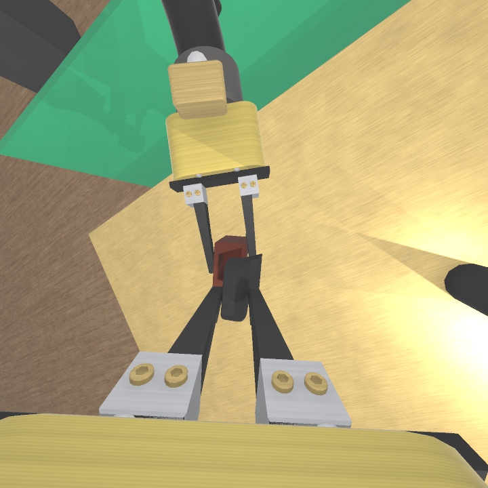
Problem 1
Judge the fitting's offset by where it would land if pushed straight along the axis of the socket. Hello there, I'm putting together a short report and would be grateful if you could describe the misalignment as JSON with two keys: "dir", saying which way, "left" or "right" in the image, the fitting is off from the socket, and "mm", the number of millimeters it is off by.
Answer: {"dir": "right", "mm": 18.0}
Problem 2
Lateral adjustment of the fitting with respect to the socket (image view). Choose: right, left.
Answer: Left
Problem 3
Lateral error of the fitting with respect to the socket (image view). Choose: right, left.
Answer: Right
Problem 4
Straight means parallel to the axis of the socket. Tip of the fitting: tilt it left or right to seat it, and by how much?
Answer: Left by 8.1°
